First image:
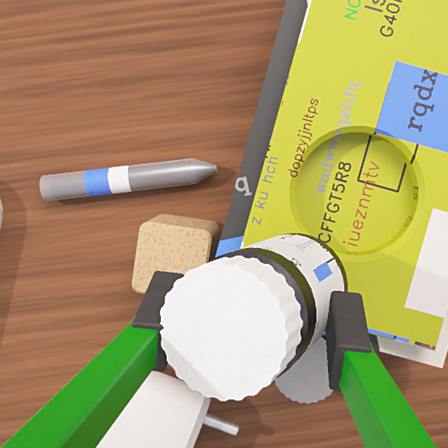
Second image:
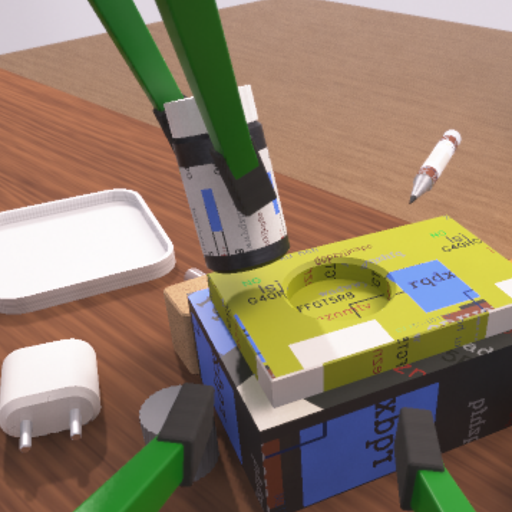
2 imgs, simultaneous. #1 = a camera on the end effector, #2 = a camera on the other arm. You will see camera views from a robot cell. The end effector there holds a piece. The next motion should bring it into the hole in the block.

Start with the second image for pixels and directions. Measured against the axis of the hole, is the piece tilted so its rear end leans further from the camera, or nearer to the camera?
further
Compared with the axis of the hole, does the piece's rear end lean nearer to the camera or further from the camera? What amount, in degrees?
further, 15 degrees
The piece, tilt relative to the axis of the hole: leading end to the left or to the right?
right
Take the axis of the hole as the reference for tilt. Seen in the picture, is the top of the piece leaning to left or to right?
left
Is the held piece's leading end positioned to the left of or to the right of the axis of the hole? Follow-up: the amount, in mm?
left, 35 mm
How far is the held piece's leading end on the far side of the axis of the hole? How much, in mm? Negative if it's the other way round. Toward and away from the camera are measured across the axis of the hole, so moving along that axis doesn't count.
0
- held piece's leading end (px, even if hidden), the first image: [298, 284]
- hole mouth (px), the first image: [357, 194]
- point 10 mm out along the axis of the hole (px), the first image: [361, 196]
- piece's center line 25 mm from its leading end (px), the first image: [273, 299]
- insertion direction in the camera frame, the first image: [-0.02, -0.05, 1.00]
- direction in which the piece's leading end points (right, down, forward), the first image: [0.29, -0.03, 0.96]
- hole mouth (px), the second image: [338, 286]
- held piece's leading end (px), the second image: [249, 260]
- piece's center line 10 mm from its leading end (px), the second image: [243, 235]
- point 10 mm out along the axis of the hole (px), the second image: [338, 265]
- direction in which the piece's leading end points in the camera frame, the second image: [0.20, 0.92, 0.33]
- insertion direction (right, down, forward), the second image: [0.01, 0.83, 0.56]
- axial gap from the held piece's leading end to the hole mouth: 14 mm
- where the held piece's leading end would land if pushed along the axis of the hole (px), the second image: [252, 290]
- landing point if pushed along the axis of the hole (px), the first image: [296, 275]
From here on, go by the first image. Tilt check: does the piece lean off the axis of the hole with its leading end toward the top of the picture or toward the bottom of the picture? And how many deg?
down, 1 degree
